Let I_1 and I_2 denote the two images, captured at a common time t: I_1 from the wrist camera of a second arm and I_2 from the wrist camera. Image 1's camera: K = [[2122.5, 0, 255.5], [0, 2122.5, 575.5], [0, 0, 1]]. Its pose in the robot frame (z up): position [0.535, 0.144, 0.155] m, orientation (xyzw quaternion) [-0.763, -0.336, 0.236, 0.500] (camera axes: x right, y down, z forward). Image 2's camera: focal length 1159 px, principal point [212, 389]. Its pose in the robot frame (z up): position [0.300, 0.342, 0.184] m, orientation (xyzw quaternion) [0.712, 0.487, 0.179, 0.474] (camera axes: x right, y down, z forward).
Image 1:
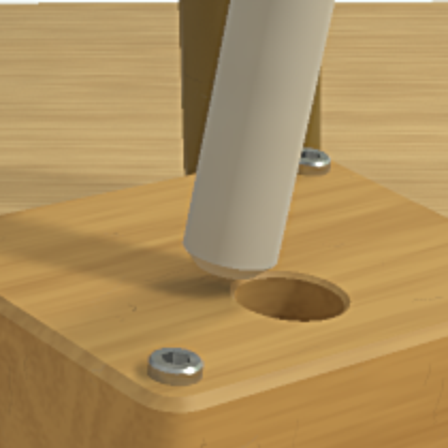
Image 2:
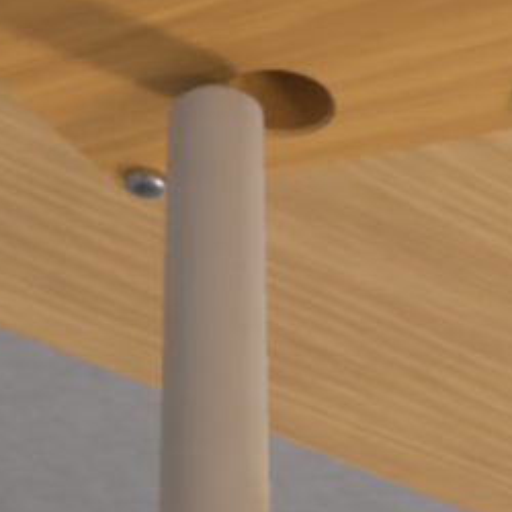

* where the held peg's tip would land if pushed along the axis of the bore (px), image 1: [224, 285]

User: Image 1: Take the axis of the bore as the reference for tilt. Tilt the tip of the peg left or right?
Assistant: Right

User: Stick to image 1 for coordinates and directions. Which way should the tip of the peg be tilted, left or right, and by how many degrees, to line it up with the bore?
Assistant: Right, 5 degrees
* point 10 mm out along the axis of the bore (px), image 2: [268, 186]
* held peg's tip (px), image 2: [215, 103]
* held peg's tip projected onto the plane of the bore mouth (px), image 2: [217, 86]
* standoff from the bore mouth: 2.0 mm

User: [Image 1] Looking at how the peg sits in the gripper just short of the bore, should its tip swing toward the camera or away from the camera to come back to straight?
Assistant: Its tip should swing 4° away from the camera.
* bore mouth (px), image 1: [290, 295]
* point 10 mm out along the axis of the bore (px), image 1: [301, 205]
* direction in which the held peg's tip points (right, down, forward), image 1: [-0.20, 0.87, 0.45]
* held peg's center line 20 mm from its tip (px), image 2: [214, 271]
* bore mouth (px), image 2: [277, 104]
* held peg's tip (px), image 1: [226, 267]
